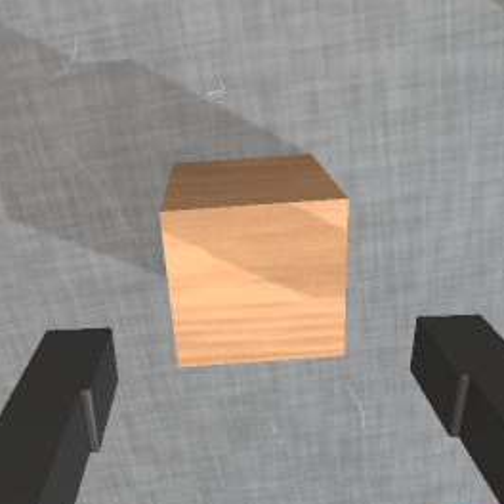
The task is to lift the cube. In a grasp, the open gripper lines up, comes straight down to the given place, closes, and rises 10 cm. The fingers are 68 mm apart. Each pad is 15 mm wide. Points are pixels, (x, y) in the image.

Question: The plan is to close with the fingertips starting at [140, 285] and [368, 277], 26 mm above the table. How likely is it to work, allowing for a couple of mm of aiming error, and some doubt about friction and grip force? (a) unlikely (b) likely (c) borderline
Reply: b
